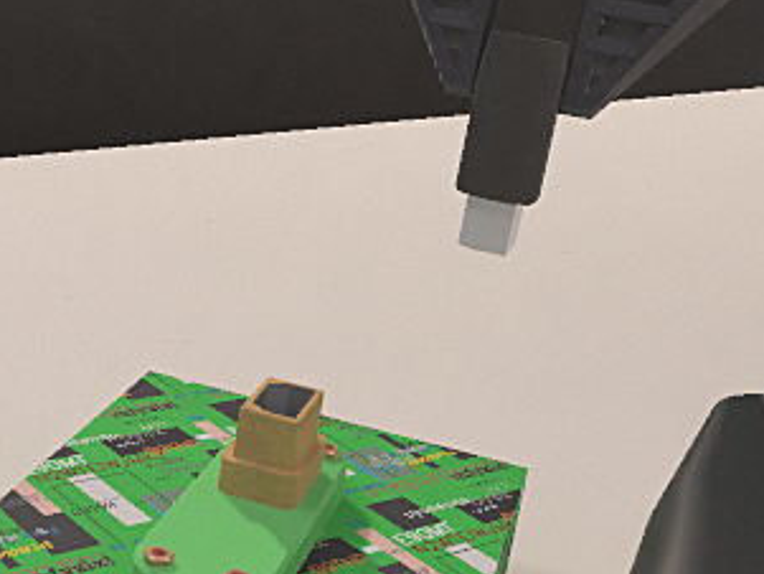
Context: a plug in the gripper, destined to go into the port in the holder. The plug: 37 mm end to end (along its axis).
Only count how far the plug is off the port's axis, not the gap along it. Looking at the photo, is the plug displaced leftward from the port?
No

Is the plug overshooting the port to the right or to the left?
right

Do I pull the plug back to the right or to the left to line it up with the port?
left

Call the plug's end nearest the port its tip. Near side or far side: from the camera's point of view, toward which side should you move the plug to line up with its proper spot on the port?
Far side

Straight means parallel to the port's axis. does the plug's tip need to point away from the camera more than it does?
yes

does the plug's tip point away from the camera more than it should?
no

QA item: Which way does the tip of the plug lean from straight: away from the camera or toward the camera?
The tip leans 6° toward the camera.
